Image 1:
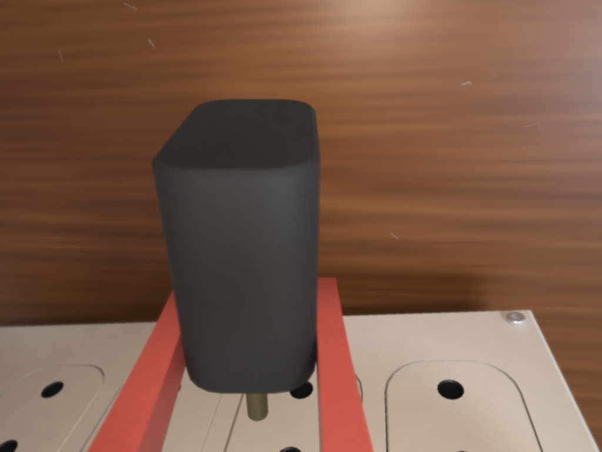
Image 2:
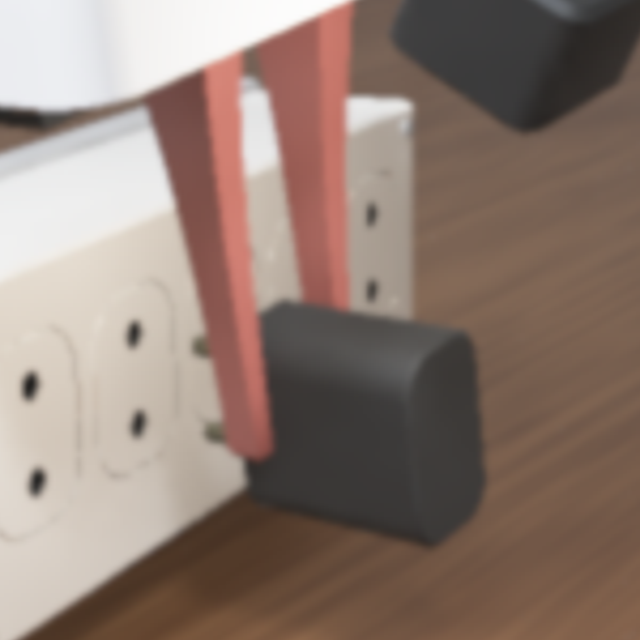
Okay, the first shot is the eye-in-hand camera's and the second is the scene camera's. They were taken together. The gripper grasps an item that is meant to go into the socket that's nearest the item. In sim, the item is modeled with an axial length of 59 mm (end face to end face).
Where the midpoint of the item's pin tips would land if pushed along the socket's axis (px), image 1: [270, 413]
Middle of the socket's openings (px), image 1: [295, 421]

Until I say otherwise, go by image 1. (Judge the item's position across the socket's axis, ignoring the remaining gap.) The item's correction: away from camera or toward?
Toward the camera.

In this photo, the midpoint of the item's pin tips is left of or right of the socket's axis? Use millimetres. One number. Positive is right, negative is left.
-5.2

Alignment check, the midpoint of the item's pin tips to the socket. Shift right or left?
Right
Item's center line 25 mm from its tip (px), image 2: [302, 409]
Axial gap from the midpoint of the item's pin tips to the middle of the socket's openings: 11.4 mm
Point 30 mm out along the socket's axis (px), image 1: [272, 320]
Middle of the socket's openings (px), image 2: [136, 379]

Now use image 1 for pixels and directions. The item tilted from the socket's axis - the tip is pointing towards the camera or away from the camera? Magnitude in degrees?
4.0° away
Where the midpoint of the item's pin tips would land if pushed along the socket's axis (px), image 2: [153, 381]
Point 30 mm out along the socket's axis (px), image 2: [267, 399]
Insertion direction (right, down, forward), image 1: [0.15, 0.88, 0.45]

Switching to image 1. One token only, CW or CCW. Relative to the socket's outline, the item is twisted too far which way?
CCW

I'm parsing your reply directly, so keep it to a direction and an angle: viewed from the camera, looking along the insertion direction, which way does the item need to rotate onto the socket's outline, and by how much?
clockwise 7.9°

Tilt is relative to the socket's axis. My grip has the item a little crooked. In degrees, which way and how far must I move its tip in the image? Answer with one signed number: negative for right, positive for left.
-8.1°

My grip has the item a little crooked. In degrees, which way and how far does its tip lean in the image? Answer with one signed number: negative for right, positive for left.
8.1°
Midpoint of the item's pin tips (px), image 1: [261, 378]
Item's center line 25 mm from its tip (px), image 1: [256, 290]
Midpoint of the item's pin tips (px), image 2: [202, 388]
